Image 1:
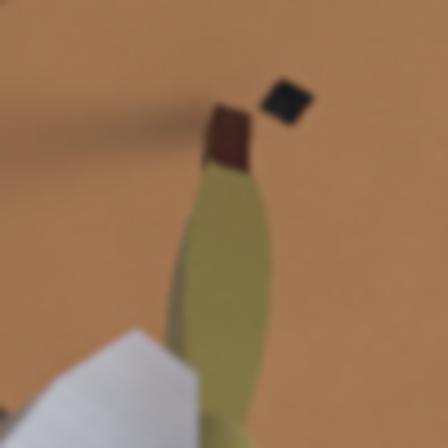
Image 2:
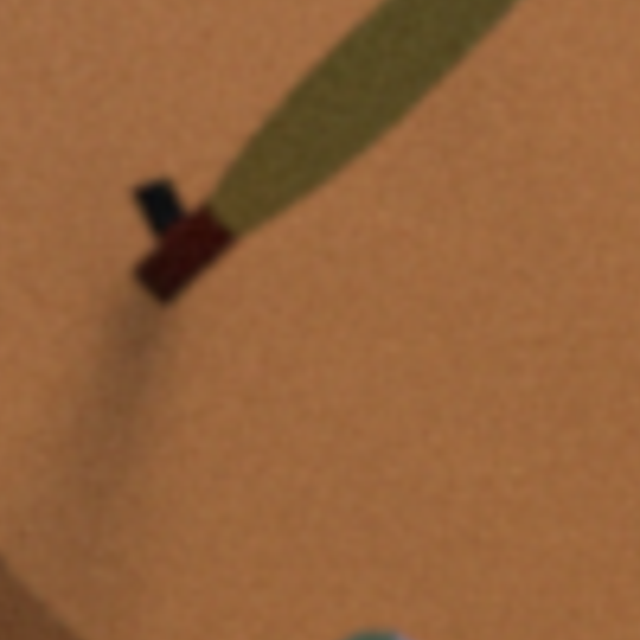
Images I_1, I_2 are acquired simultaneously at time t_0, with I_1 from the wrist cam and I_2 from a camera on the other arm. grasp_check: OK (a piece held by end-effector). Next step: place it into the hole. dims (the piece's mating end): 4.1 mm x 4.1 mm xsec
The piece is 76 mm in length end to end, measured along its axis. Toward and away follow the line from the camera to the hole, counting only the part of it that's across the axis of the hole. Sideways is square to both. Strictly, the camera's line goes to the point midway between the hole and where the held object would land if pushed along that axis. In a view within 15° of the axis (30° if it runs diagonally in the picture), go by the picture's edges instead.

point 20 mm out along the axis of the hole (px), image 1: (294, 223)
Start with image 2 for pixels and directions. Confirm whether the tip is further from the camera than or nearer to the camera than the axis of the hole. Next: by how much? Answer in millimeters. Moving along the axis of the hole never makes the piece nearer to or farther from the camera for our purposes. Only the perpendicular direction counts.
nearer, 4.3 mm
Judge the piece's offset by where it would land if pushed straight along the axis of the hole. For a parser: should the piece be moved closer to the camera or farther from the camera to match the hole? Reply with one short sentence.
It should be moved farther from the camera.
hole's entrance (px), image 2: (161, 208)
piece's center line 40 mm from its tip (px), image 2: (436, 18)
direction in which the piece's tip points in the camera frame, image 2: [-0.35, 0.38, 0.86]
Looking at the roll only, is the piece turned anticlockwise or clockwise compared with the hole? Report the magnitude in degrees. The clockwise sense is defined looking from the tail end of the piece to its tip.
Hard to tell from this view: somewhere between 2.0 degrees clockwise and 26.0 degrees anticlockwise. A closer look or another angle would help.
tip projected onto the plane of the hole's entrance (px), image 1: (228, 120)
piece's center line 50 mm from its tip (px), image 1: (212, 396)
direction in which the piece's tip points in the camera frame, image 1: [0.05, -0.57, 0.82]
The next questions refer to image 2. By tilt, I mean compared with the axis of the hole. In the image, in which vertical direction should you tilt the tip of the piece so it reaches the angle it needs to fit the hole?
Up
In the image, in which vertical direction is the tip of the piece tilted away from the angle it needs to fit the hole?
Down
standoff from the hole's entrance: 0.7 mm
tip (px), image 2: (161, 277)
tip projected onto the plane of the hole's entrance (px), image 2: (155, 280)
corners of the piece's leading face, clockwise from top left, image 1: (214, 100), (254, 112), (241, 148), (203, 137)
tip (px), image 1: (228, 124)
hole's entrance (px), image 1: (286, 102)
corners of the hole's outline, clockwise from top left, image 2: (126, 188), (168, 172), (195, 227), (153, 244)
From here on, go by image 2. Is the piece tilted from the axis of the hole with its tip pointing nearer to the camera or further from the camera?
further
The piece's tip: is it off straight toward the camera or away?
Away, by 5.9°.
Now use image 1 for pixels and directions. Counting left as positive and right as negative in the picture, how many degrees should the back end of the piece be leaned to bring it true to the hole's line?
-1.6°
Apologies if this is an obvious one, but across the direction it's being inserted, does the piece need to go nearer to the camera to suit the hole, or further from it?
nearer
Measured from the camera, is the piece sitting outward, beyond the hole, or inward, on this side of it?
Outward
